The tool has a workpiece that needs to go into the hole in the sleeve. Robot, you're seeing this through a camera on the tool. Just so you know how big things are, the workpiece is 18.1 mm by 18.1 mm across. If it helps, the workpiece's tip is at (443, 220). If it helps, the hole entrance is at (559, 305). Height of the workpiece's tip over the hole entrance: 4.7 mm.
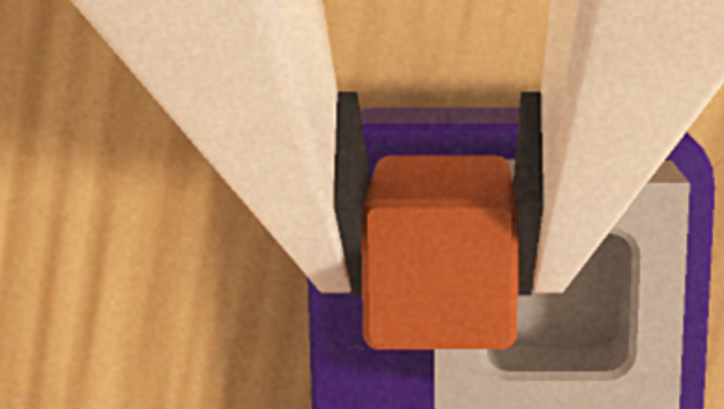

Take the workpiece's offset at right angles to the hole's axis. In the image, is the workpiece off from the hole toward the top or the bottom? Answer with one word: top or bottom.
top
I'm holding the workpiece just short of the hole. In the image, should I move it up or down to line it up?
down
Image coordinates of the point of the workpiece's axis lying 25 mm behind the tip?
(440, 268)
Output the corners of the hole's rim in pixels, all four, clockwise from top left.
(487, 235), (633, 235), (628, 373), (486, 373)
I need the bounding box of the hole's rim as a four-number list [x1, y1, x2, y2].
[486, 235, 633, 373]
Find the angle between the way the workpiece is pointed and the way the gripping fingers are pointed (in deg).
36.3°
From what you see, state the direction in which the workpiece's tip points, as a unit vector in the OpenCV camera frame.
[0.00, -0.28, 0.96]
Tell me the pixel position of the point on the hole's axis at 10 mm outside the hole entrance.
(564, 326)
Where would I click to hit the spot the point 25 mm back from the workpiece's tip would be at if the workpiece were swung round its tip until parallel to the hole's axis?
(440, 268)
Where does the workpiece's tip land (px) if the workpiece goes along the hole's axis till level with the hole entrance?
(443, 213)
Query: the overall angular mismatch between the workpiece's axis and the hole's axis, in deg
0.2°
